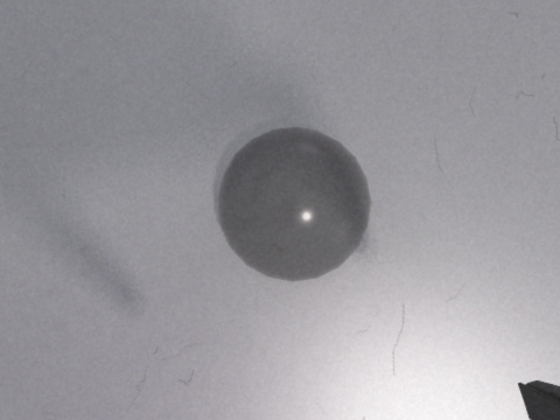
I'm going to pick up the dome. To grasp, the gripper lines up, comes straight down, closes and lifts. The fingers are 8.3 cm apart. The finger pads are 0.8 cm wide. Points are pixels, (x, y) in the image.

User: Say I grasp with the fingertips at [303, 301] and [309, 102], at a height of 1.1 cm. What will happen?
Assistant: It's held firmly, and lifts cleanly.
